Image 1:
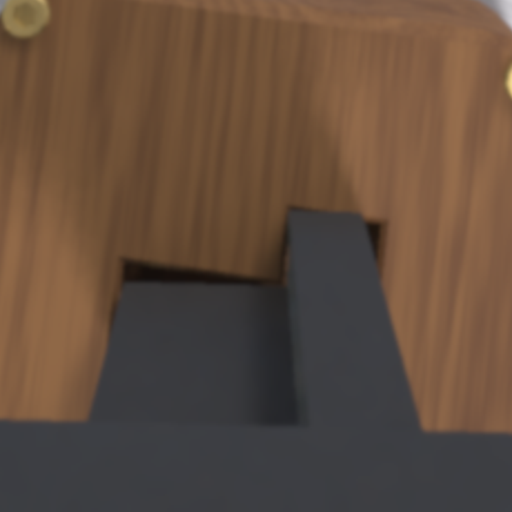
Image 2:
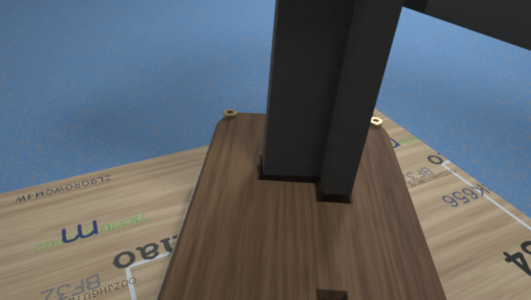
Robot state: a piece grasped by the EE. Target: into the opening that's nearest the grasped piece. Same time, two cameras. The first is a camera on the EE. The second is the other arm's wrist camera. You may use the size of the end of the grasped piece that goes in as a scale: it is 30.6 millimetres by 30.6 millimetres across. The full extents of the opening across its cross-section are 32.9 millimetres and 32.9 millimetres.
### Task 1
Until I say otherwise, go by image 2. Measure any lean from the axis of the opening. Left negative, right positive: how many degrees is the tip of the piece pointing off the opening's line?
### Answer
-3°

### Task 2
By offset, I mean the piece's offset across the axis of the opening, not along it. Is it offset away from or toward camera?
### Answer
Away

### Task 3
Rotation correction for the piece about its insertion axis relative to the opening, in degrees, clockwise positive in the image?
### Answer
+6
